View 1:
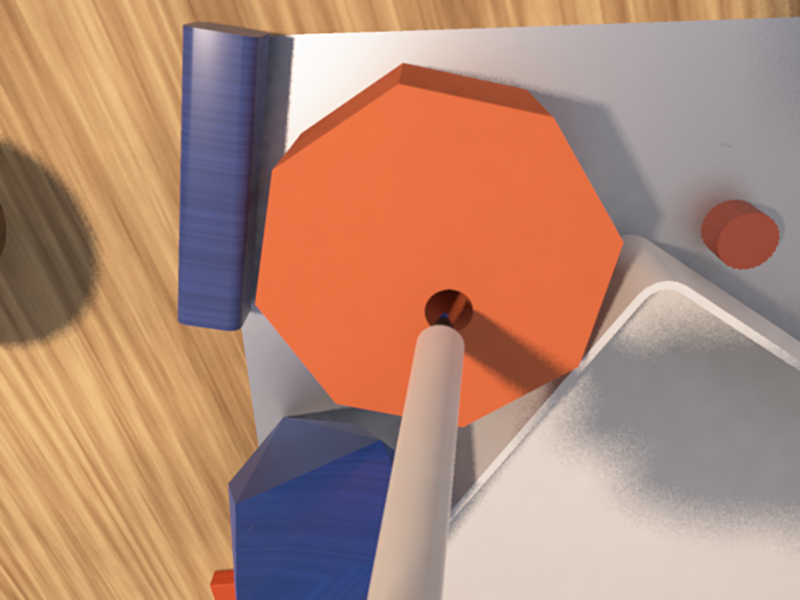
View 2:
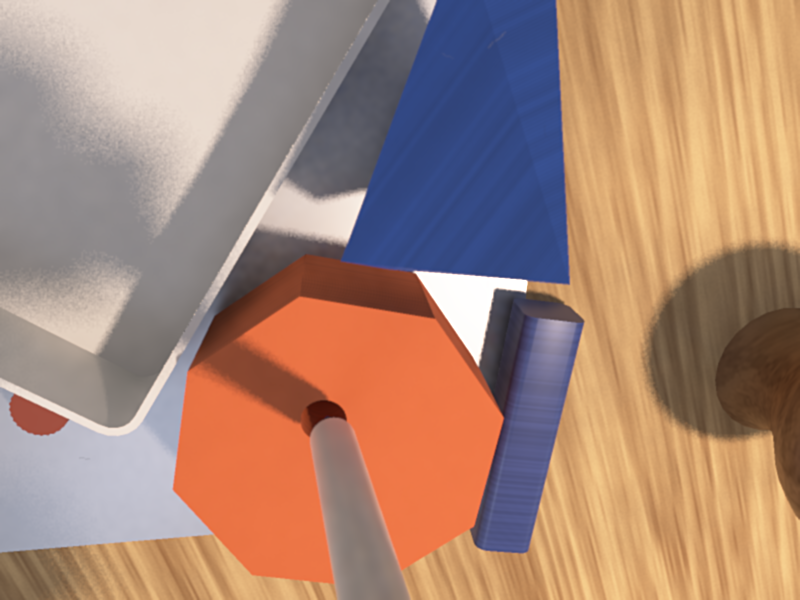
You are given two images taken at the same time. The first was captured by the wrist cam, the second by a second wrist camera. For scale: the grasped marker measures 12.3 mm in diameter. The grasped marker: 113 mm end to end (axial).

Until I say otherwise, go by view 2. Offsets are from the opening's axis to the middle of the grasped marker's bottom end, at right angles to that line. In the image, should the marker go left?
Yes
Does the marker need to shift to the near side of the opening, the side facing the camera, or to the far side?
far
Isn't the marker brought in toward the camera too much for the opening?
Yes
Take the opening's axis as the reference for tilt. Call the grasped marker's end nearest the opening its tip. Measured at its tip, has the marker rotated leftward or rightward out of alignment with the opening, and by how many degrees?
Leftward, 6°
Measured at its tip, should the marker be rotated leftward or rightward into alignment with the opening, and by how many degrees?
Rightward, 6°
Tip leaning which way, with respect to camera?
Away from the camera.
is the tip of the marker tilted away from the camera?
yes
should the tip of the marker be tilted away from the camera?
no
